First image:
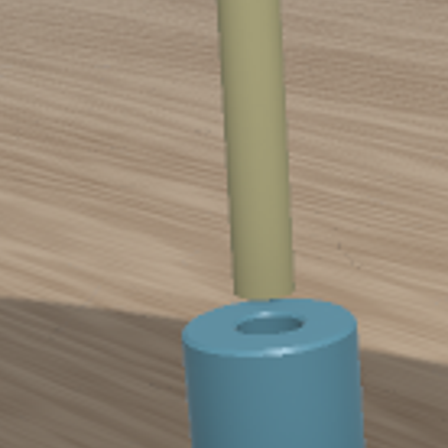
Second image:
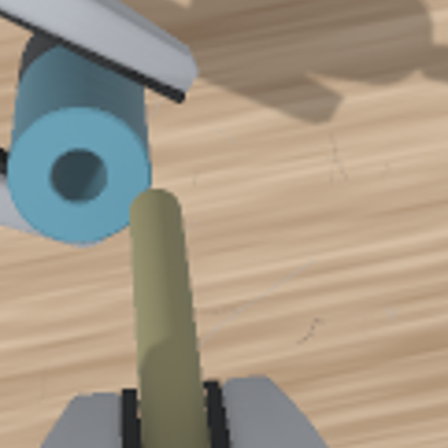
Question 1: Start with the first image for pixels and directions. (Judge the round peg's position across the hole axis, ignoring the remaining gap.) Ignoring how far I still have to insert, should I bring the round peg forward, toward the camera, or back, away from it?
I should bring it forward.
